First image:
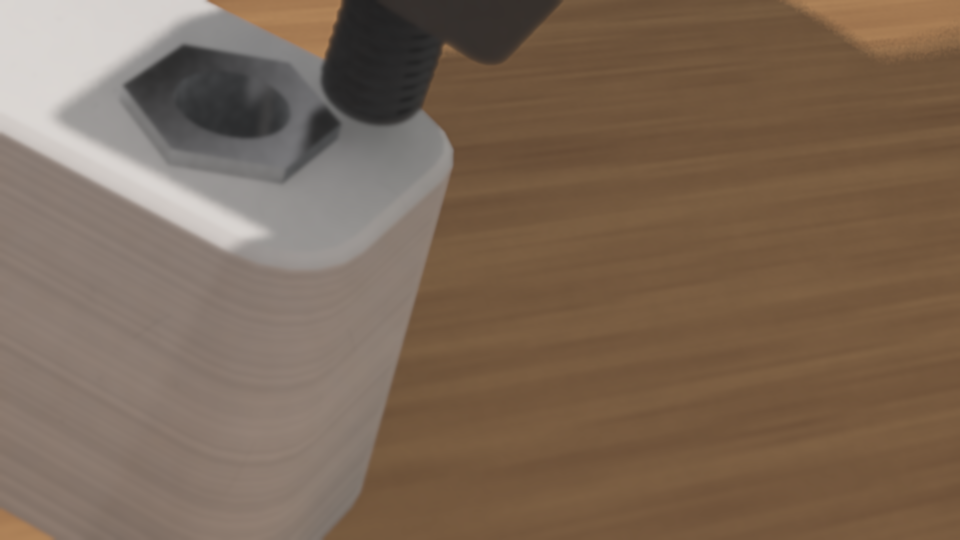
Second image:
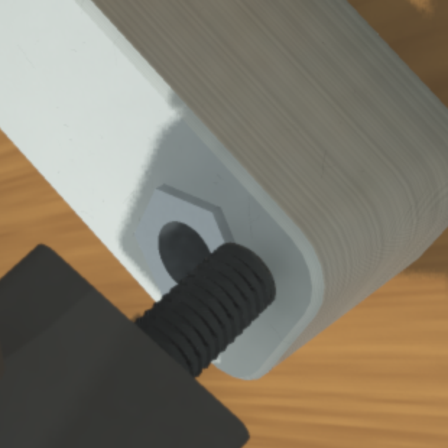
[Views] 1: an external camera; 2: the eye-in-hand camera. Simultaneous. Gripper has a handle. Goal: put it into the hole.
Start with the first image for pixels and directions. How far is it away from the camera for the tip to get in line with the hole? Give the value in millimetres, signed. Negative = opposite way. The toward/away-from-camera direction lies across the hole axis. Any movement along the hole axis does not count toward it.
-4.7
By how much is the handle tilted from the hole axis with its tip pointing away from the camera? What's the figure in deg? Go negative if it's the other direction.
11.0
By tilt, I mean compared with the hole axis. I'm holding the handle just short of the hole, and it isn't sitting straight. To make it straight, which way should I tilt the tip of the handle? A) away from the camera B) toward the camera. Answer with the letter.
B
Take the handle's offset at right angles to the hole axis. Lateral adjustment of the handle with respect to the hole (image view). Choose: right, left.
Left
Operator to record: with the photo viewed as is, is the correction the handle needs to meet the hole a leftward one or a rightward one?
Leftward
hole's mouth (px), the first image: (232, 104)
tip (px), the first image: (371, 89)
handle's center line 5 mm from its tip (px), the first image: (383, 51)
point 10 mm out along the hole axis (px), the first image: (252, 10)
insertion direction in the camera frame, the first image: [-0.23, 0.78, 0.59]
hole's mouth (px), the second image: (186, 258)
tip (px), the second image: (246, 273)
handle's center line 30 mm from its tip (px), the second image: (79, 431)
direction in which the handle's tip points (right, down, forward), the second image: [0.59, -0.65, 0.48]
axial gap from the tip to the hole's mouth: 1.9 mm
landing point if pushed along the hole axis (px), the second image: (256, 267)
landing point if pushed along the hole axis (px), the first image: (366, 106)
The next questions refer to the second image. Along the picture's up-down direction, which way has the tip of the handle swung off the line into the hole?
Upward
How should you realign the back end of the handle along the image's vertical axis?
Tilt it up
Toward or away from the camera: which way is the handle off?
Toward the camera
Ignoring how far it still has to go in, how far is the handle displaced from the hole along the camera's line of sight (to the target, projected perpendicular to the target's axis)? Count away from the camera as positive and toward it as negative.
-11.4 mm
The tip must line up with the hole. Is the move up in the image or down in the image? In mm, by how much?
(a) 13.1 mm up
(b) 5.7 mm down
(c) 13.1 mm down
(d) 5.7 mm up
d
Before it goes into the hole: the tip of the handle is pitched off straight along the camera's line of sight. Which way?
Toward the lens
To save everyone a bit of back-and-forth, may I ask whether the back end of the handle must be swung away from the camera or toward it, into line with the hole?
Toward
